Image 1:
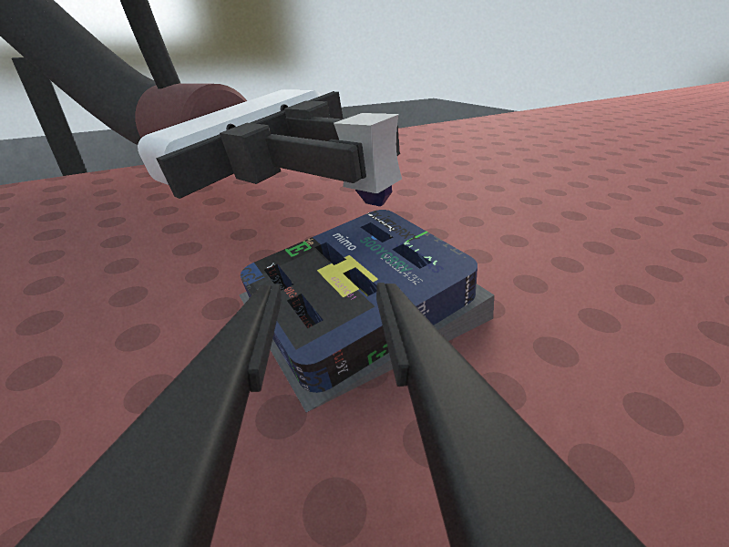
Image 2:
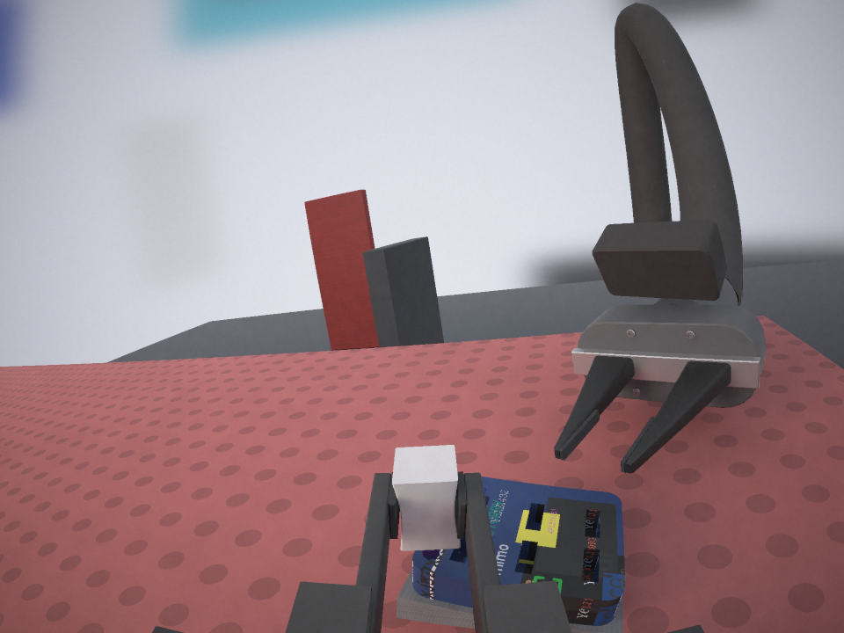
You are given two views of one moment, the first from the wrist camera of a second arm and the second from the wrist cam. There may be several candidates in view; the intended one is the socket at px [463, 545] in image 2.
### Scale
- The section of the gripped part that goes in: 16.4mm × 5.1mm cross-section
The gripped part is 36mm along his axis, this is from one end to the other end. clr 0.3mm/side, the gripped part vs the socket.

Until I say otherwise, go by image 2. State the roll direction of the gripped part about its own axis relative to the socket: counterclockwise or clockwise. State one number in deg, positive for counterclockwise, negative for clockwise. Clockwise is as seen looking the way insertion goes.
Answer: 18
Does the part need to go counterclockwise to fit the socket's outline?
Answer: No
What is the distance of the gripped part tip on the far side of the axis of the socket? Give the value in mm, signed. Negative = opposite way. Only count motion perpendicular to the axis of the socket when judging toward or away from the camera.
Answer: -9.3
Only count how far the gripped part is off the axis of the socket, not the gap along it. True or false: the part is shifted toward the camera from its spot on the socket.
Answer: True
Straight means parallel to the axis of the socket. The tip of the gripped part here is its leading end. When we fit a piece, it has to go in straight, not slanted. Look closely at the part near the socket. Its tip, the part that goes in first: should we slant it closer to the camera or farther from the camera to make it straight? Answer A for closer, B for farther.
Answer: A
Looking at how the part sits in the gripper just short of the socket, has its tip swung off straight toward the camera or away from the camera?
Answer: Its tip has swung 2° away from the camera.
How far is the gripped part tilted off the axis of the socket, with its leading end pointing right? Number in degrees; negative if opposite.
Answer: 4
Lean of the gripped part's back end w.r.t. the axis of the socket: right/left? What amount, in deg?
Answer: left, 4°
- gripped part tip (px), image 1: x=374, y=204
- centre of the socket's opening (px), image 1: x=376, y=232
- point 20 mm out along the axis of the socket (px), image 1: x=370, y=188
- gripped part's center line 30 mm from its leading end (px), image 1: x=367, y=134
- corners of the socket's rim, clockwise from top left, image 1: x=360, y=227, x=370, y=222, x=393, y=237, x=382, y=242
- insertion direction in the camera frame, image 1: [0.13, 0.79, 0.59]
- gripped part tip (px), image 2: x=431, y=550
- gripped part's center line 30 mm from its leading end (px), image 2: x=426, y=479
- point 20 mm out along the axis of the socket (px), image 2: x=466, y=502
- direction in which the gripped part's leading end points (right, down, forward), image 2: [0.06, 0.96, 0.28]
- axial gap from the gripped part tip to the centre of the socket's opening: 5.9 mm
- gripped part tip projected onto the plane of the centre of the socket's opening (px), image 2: x=431, y=563
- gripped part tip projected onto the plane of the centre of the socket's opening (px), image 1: x=376, y=215
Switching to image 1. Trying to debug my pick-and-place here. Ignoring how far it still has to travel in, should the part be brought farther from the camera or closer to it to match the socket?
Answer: Closer
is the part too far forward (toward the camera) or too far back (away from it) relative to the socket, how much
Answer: too far back, 14.1 mm
